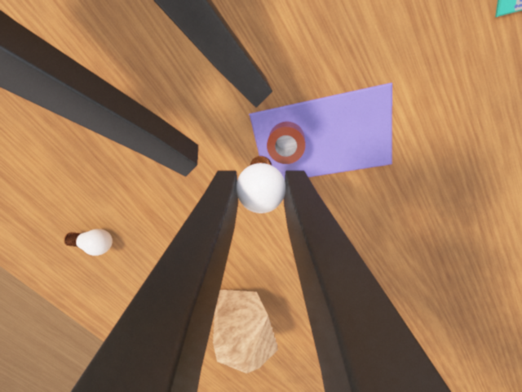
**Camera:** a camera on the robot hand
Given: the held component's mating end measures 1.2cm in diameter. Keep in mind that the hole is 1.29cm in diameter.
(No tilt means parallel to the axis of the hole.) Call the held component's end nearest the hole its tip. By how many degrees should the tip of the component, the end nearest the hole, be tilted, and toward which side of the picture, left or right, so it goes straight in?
7° to the right

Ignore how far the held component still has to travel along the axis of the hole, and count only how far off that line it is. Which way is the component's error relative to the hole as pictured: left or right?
Left

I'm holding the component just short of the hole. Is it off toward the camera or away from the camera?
It's off away from the camera.

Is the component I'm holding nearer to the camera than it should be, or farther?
It's farther than it should be.

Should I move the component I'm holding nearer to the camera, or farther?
I should move it nearer.
